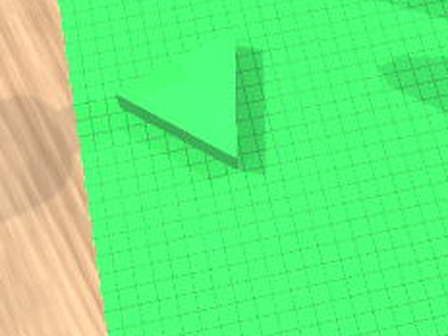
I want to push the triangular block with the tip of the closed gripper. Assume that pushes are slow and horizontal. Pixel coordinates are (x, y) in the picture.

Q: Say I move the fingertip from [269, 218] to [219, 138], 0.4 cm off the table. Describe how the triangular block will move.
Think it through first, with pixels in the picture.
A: In the picture, it goes mostly up.
The center of mass is at [196, 99]. Projected to the push's height, it's at [197, 103].
The push's line passes through the center of mass.
Pushing up, through the center of mass, slides it with almost no turn.
Answer: It slides along with almost no turn.
